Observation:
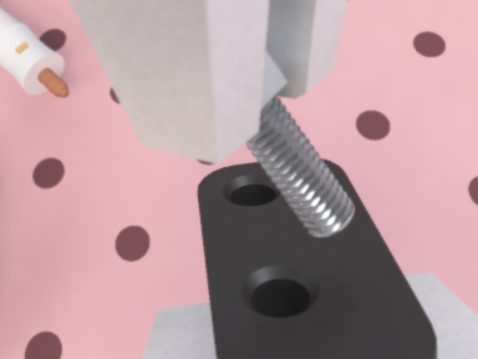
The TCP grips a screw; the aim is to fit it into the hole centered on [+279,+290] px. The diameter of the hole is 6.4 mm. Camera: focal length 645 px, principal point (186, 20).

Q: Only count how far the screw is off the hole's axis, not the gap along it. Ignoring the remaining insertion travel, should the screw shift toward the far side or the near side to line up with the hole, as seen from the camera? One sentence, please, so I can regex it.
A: It should shift toward the near side.

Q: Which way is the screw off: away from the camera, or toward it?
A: away

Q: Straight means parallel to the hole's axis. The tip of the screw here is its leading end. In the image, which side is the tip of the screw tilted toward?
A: Right

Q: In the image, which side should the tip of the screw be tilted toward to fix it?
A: Left

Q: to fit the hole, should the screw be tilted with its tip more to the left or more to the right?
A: left

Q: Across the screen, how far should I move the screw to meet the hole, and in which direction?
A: 6.3 mm to the left

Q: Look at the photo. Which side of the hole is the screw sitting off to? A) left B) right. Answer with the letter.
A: B
